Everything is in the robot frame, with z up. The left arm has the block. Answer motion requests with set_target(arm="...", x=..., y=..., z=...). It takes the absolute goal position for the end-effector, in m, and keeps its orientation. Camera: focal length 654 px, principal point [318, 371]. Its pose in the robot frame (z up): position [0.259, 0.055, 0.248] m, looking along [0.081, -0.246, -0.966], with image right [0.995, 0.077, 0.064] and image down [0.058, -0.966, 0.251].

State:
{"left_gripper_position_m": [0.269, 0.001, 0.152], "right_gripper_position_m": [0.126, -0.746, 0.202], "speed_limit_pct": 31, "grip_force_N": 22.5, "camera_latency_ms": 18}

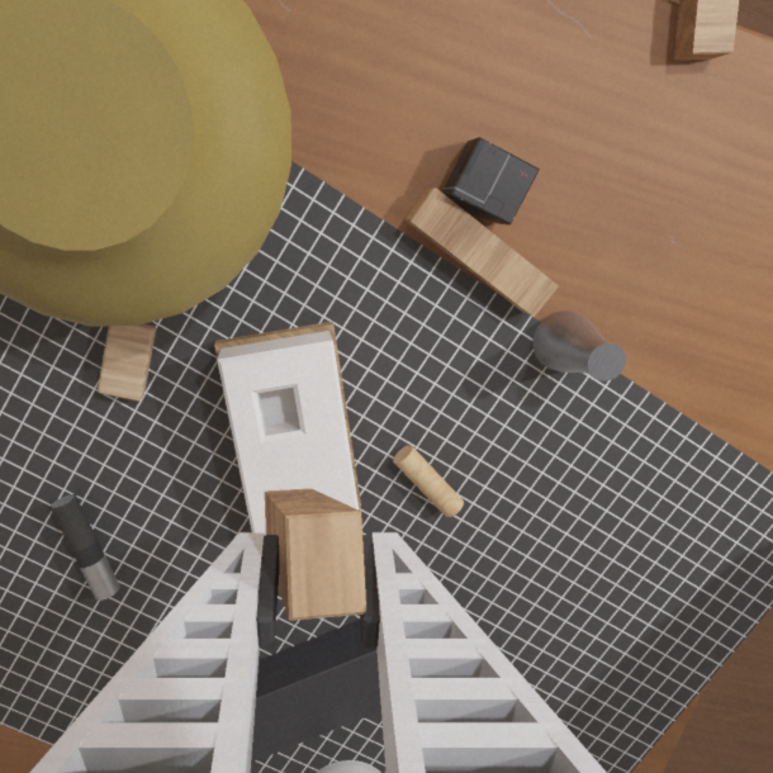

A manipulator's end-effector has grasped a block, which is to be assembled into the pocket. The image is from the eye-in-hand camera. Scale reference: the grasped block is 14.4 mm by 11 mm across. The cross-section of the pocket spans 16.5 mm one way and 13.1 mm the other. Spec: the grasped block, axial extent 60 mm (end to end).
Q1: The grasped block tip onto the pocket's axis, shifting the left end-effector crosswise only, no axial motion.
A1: set_target(arm="left", x=0.267, y=-0.001, z=0.152)
